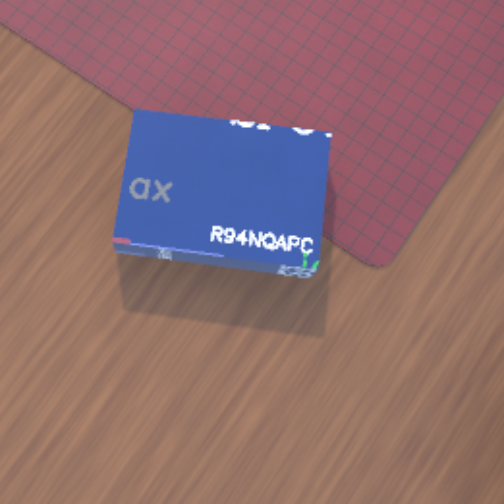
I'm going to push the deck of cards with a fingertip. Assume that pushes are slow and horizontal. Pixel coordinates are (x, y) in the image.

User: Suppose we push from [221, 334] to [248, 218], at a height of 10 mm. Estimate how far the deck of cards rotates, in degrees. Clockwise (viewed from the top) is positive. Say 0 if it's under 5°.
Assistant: -17
